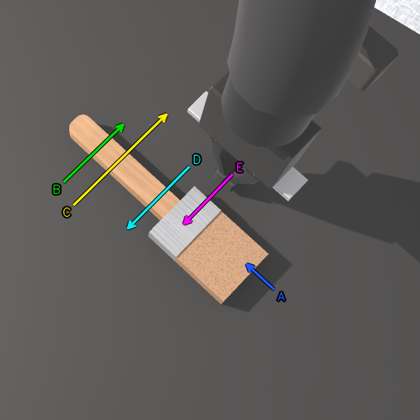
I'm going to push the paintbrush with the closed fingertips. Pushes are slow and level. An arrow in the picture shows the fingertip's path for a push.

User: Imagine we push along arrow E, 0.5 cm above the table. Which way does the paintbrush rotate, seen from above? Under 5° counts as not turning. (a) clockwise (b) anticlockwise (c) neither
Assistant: a
